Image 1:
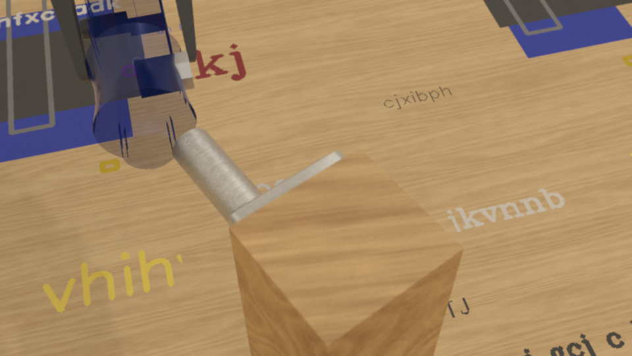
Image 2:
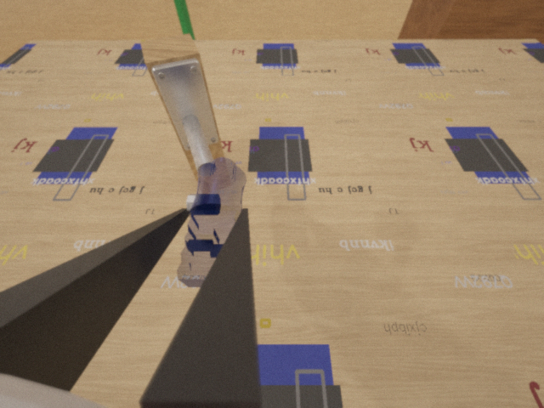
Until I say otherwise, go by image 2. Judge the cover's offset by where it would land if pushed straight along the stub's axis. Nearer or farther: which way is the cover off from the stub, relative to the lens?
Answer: Nearer
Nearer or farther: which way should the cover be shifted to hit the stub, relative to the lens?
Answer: Farther
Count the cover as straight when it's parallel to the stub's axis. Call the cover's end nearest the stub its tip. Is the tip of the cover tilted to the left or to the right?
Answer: The tip is tilted to the right.
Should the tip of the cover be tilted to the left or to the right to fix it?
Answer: The tip should be tilted to the left.
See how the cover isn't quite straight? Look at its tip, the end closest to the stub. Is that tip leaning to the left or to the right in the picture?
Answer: Right
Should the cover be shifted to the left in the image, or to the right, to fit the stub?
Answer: It should be shifted to the left.
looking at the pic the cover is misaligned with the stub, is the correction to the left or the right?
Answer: to the left
